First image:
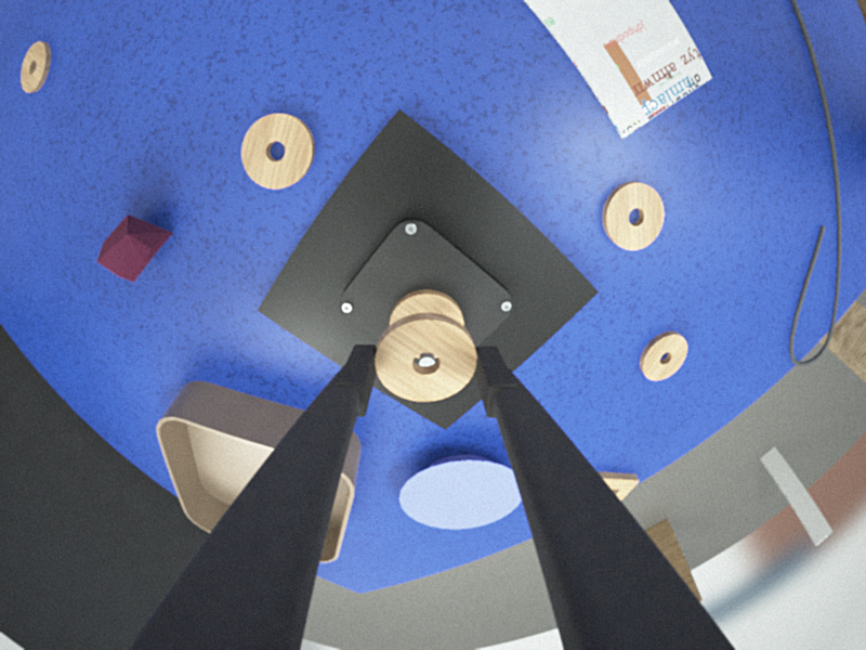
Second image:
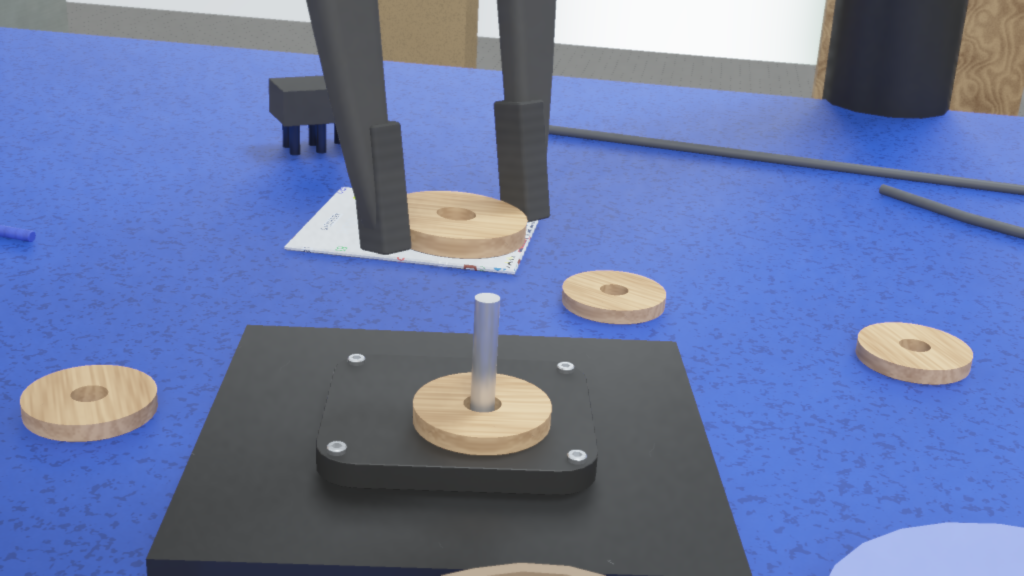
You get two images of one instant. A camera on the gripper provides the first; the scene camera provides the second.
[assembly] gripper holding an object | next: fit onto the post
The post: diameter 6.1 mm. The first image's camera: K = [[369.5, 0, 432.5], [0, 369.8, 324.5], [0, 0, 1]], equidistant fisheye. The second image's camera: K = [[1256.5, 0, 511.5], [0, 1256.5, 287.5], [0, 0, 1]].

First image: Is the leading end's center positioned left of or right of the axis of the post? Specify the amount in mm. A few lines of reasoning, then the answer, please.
Leading end at (425, 355), post at (427, 363)
Gap along the axis ≈ 12.7 mm
Pushed straight on, it lands at (425, 336)
Its miss has a component of 1.5 px left
Scale that way ≈ 2.59 px/mm
Offset = 1.5 / 2.59 = 0.6 mm
So: 0.6 mm left

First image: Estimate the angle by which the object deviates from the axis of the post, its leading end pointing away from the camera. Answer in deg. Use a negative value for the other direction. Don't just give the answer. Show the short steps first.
Leading end at (425, 355)
10 mm back along its center line: (427, 373)
If it were straight, that would be at (425, 372)
The difference has a component of 0.7 px farther from the camera
At about 2.46 px/mm, that's 0.7 / 2.46 = 0.3 mm
Its rear end leans asin(0.3 / 10) = 2° that way, so its leading end points closer to the camera
So: -2

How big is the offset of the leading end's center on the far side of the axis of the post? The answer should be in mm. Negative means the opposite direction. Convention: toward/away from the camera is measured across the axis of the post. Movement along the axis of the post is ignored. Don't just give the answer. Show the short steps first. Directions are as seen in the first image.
The first image: leading end at (425, 355), post at (427, 363)
The second image: leading end at (454, 233), post at (487, 297)
Let g be the gap along the axis, d the offset away from the first image's camera, and s the offset to the right in the first image
s ≈ -0.6 mm
In the first image it looks -3.0 mm out along the axis: 0.58 g + 0.82 d = -3.0
In the second image it looks 15.2 mm out along the axis: 0.92 g - 0.29 d + 0.26 s = 15.2
Solving: g = 12.7 mm, d = -12.6 mm
So: -12.6

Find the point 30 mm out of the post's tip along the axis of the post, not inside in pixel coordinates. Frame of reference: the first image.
(427, 416)

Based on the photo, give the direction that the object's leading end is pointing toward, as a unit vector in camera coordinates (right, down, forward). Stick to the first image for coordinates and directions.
[-0.06, -0.51, 0.86]

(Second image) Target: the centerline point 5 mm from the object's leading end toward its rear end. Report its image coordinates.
(456, 213)

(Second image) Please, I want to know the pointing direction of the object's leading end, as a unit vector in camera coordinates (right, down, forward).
[-0.10, 0.92, 0.38]

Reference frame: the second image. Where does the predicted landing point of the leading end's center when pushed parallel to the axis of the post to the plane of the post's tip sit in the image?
(452, 281)
